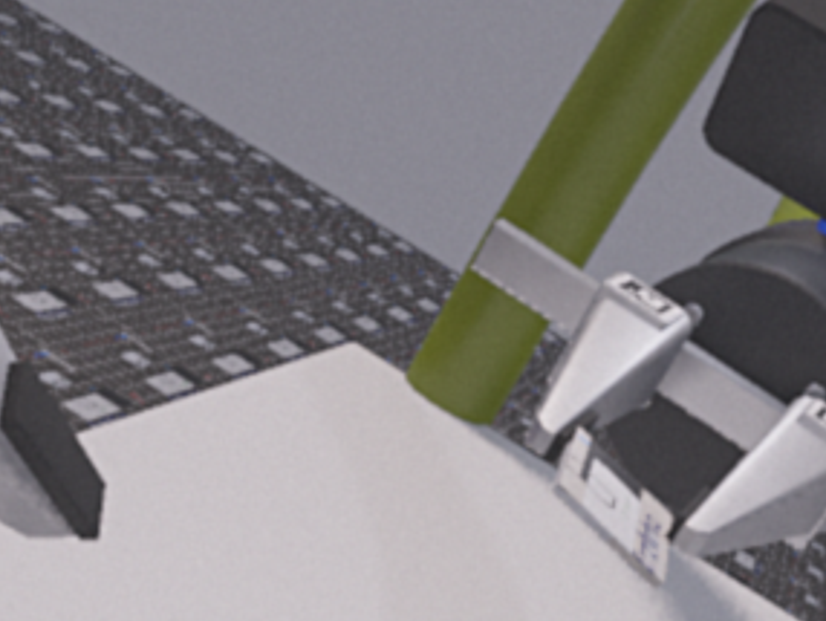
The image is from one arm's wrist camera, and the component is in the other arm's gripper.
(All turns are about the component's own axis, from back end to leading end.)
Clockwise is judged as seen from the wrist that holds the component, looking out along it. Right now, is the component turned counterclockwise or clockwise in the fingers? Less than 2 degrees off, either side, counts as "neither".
Counterclockwise
